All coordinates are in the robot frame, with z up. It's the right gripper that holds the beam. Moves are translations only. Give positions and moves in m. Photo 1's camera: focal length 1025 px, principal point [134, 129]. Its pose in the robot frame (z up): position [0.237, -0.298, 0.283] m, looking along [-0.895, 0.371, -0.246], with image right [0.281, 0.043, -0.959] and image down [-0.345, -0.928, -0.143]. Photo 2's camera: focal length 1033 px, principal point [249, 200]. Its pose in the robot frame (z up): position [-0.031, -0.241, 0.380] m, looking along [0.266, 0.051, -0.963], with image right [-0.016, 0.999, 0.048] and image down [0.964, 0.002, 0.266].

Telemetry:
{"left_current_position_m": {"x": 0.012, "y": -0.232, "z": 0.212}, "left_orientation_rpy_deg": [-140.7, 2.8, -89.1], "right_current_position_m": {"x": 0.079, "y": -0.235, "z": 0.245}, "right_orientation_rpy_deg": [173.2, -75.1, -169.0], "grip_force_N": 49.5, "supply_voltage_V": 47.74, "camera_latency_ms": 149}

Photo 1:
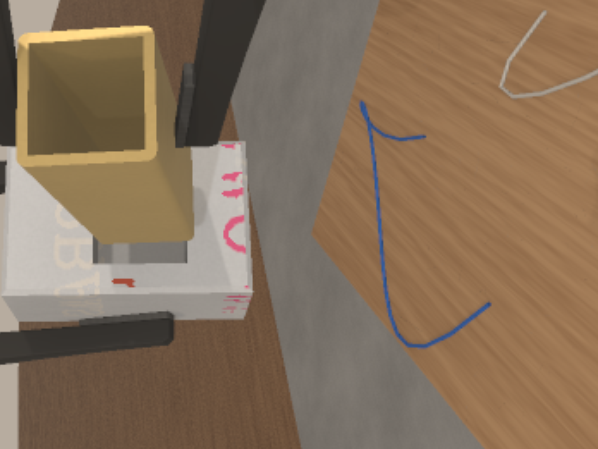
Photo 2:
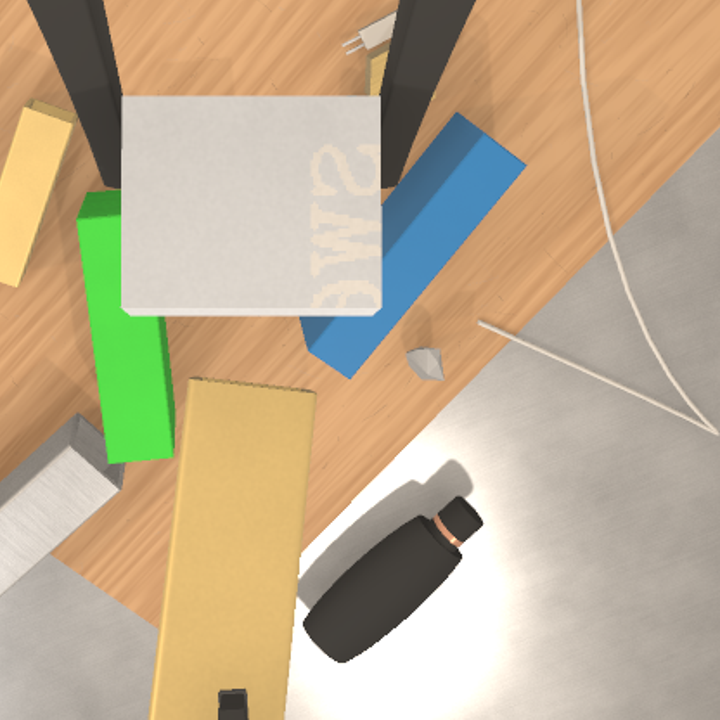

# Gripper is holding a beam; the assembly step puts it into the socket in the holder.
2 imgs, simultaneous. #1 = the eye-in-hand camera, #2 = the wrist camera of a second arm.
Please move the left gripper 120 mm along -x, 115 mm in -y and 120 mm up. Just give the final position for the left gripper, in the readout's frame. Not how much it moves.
{"x": -0.108, "y": -0.347, "z": 0.332}

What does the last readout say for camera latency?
149 ms
